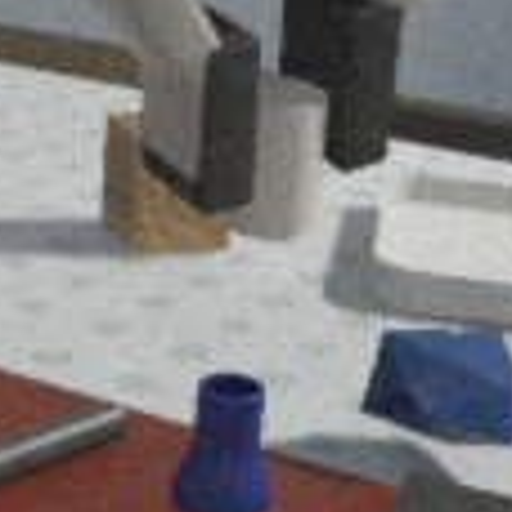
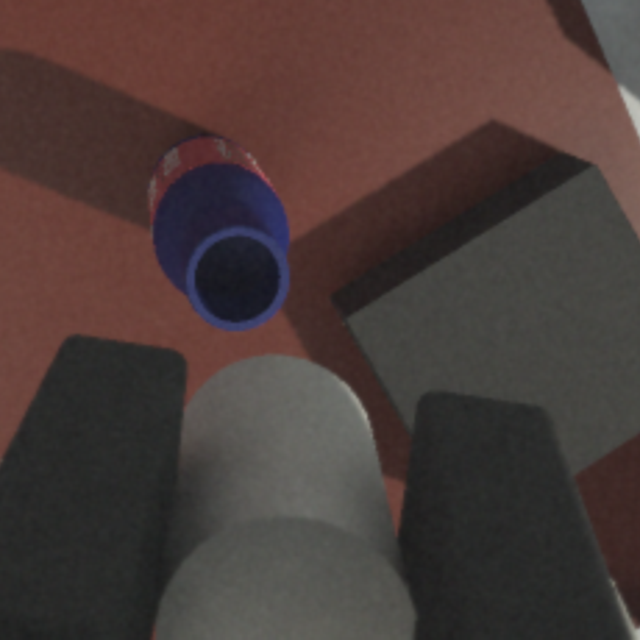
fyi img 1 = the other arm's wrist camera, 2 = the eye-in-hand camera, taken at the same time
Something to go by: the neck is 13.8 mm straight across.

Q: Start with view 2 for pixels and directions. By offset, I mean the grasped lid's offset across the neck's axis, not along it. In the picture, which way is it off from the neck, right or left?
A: left
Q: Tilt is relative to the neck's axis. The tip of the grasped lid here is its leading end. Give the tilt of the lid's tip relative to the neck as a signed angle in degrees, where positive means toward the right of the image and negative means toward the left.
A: +8°
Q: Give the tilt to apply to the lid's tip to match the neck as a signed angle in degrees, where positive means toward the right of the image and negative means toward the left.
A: -8°
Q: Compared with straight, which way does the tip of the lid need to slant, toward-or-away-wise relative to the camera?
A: Away from the camera
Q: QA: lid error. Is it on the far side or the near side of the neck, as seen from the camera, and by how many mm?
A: Far side, 4.9 mm
